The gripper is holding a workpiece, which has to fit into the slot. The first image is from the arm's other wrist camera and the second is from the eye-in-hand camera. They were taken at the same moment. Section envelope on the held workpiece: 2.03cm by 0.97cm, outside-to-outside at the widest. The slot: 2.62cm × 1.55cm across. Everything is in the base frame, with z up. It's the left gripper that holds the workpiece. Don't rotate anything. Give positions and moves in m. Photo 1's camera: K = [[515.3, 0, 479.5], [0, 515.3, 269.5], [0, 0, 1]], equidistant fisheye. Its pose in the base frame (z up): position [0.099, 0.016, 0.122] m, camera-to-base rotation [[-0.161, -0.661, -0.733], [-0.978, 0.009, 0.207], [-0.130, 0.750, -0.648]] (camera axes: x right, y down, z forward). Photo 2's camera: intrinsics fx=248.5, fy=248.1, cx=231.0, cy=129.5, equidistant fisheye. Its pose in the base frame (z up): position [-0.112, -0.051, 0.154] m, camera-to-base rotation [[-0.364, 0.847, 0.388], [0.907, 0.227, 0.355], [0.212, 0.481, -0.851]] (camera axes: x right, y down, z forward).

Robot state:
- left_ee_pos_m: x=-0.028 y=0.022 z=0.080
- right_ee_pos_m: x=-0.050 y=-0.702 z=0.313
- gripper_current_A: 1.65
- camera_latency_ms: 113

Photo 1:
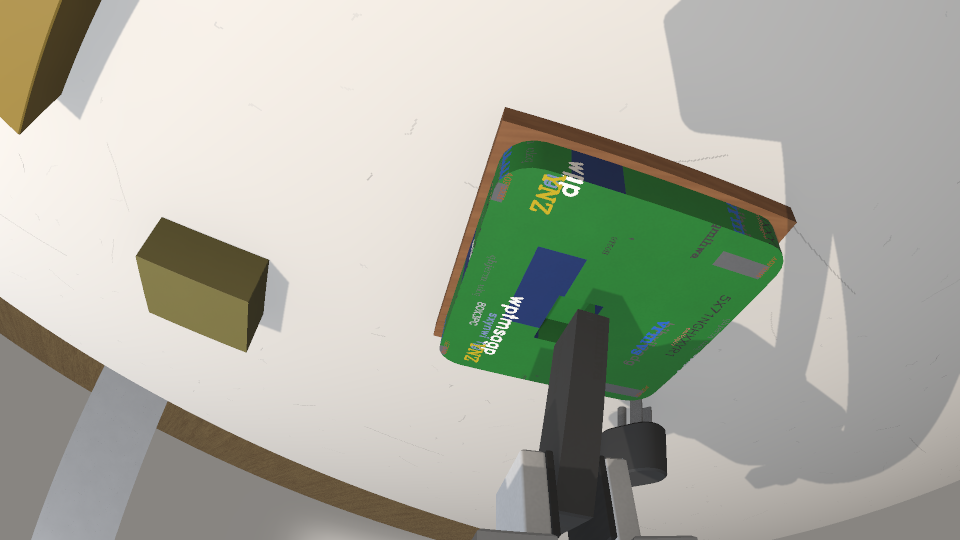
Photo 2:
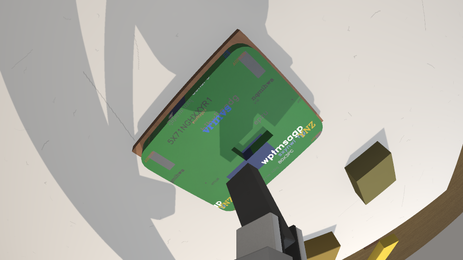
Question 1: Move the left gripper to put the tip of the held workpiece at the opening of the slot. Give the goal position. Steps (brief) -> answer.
Now at x=-0.028 y=0.022 z=0.080
Move by x=-0.017 y=0.005 z=-0.015
x: -0.028 - 0.017 = -0.045
y: 0.022 + 0.005 = 0.027
z: 0.080 - 0.015 = 0.065
Answer: x=-0.045 y=0.027 z=0.065

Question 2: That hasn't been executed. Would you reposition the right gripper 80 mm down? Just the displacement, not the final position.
x=0.000 y=0.000 z=-0.080

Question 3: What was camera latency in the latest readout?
113 ms
